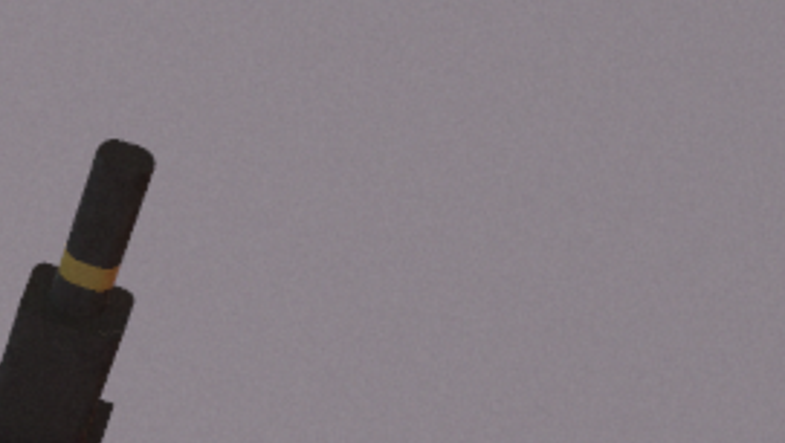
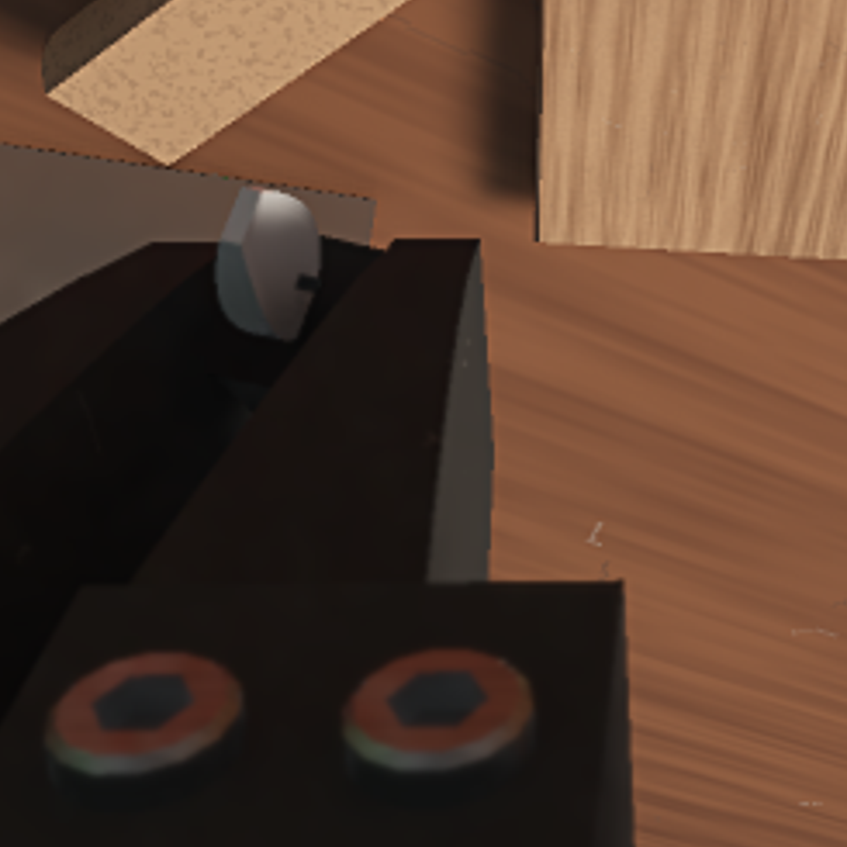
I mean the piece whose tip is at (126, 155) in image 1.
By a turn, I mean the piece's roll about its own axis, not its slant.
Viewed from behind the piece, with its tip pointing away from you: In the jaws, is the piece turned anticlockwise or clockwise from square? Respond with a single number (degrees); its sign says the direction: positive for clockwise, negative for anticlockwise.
15

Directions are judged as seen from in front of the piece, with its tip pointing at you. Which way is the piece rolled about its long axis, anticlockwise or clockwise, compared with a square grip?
anticlockwise

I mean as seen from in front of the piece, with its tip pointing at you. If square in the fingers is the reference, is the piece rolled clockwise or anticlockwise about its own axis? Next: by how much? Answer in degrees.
15° anticlockwise

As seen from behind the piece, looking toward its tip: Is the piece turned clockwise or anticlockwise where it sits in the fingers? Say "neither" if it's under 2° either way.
clockwise
